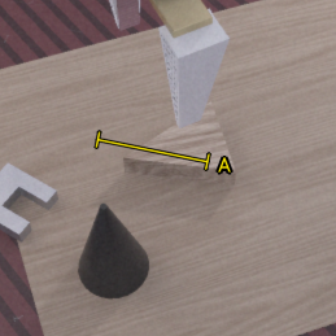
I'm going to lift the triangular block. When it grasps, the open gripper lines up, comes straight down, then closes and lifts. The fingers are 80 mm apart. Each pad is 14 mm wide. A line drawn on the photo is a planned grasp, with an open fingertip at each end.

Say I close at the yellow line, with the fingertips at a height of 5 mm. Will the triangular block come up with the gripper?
No.
